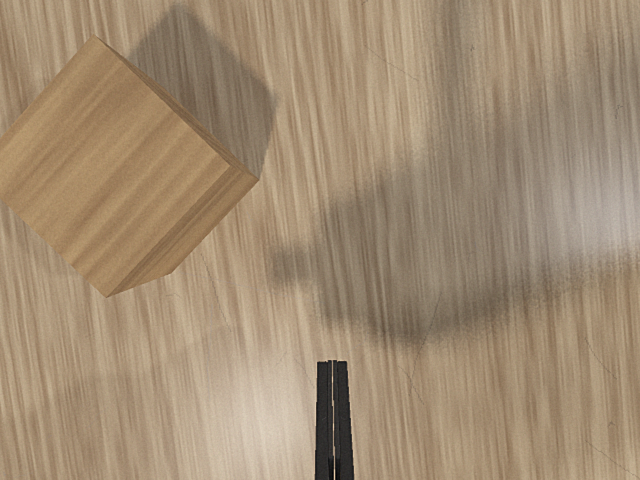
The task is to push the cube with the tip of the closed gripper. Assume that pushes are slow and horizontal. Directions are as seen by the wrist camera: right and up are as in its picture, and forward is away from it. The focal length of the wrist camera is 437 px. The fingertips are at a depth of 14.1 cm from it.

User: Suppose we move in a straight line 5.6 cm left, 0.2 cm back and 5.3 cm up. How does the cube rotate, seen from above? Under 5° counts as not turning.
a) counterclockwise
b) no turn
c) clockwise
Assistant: b

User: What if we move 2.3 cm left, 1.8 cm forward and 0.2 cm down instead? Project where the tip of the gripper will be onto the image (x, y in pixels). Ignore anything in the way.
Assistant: [266, 368]

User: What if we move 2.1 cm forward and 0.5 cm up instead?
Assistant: [330, 347]
